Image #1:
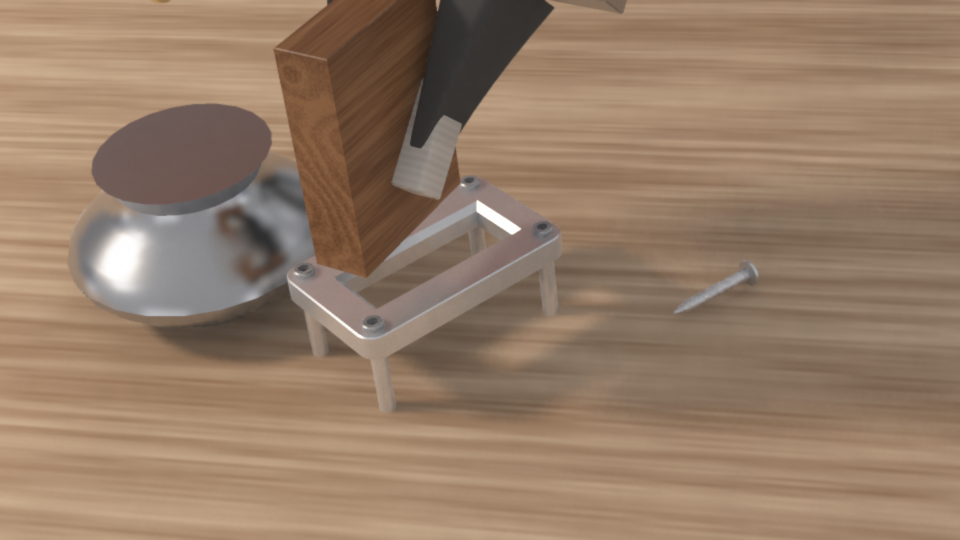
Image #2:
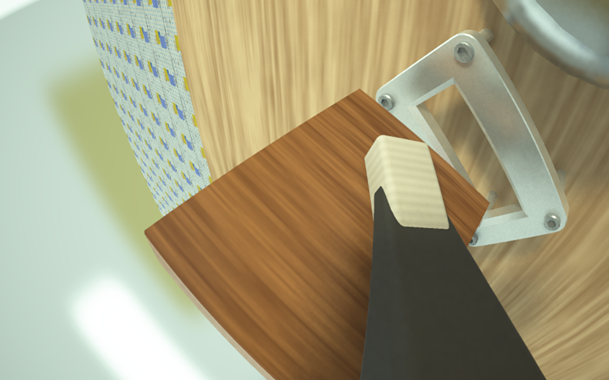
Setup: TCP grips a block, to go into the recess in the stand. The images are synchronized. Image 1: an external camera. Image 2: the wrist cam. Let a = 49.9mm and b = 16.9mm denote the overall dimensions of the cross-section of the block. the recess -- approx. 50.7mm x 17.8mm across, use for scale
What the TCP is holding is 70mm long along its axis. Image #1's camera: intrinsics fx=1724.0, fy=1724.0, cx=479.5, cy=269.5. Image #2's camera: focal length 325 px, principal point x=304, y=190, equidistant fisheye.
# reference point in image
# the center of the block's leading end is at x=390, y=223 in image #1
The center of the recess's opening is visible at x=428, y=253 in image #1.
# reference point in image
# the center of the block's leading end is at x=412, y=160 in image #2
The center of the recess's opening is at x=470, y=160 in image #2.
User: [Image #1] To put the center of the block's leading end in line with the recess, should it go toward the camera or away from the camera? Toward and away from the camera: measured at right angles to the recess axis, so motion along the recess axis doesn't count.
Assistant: away
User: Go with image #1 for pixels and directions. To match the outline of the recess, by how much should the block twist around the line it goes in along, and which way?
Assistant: Clockwise, 21°.
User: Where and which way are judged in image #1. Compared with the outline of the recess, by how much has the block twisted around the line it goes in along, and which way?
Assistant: Anticlockwise, 21°.
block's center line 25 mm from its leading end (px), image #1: x=378, y=150
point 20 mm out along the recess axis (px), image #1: x=419, y=198
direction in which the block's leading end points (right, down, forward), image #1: [0.10, 0.79, 0.60]
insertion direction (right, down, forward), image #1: [0.10, 0.79, 0.60]
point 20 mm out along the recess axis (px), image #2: x=450, y=192
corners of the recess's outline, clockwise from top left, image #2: x=413, y=108, x=452, y=85, x=521, y=213, x=481, y=222
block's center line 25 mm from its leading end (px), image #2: x=366, y=208
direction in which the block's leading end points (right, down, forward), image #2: [0.66, -0.54, 0.52]
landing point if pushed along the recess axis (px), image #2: x=438, y=130
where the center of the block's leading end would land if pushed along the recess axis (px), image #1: x=400, y=281
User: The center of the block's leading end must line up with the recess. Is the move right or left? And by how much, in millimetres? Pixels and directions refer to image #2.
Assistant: 15.0 mm right
